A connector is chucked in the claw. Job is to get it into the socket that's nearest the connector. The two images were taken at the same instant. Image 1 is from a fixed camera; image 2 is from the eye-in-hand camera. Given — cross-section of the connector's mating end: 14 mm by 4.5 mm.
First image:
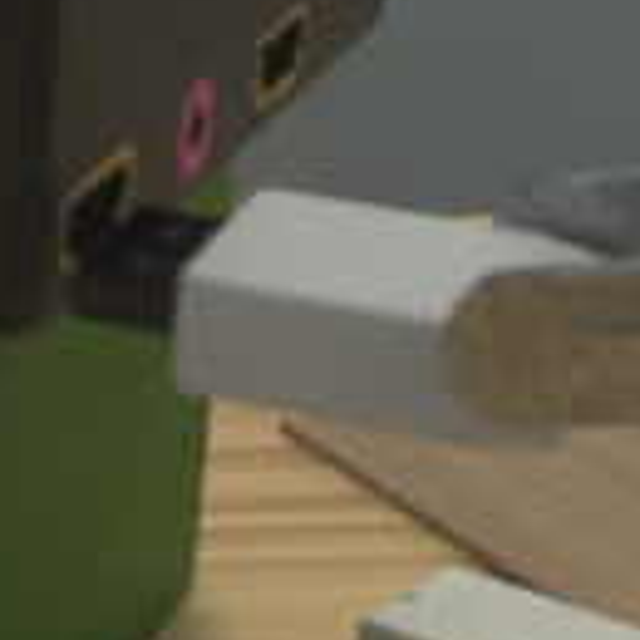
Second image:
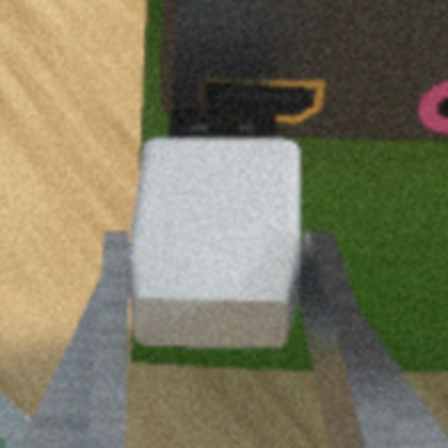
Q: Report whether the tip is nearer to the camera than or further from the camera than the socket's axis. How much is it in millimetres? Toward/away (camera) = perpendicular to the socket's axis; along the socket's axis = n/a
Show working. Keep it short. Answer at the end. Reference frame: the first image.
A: The first image: tip at (100, 264), socket at (95, 214)
The second image: tip at (224, 121), socket at (260, 100)
Let g be the gap along the axis, d the offset away from the first image's camera, and s the offset downward in the first image
s ≈ 3.6 mm
In the first image it looks 1.0 mm out along the axis: 0.96 g + 0.28 d = 1.0
In the second image it looks -4.9 mm across the axis (right is positive): 0.9 d - 0.44 s = -4.9
Solving: g = 2.1 mm, d = -3.7 mm
Answer: nearer, 3.7 mm
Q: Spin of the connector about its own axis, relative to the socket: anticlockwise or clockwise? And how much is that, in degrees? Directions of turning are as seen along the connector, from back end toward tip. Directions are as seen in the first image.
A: anticlockwise, 5 deg
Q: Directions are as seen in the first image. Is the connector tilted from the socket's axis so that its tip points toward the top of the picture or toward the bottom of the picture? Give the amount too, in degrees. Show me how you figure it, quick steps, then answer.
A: Tip at (100, 264)
20 mm back along its center line: (365, 313)
If it were straight, that would be at (367, 312)
The difference has a component of 1.9 px toward the bottom of the picture
At about 14.14 px/mm, that's 1.9 / 14.14 = 0.1 mm
Its back end leans asin(0.1 / 20) = 0° that way
Answer: 0 deg
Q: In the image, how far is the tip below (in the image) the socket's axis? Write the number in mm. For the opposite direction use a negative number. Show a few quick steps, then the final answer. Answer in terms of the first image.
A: Tip at (100, 264), socket at (95, 214)
Gap along the axis ≈ 2.1 mm
Pushed straight in, it lands at (73, 260)
Its miss has a component of 49.2 px toward the bottom of the picture
Scale that way ≈ 13.54 px/mm
Offset = 49.2 / 13.54 = 3.6 mm
Answer: 3.6
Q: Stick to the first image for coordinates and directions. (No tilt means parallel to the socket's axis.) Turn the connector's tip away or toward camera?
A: toward
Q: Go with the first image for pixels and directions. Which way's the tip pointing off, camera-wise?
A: Away from the camera.
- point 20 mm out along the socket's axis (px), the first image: (357, 258)
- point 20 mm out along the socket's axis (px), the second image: (263, 202)
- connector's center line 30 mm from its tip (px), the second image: (212, 285)
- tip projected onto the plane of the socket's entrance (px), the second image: (224, 111)
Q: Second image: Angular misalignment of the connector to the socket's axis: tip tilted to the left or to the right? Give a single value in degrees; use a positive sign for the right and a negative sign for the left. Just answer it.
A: 2
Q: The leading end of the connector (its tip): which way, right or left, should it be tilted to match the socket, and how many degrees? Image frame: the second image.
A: Left, 2°
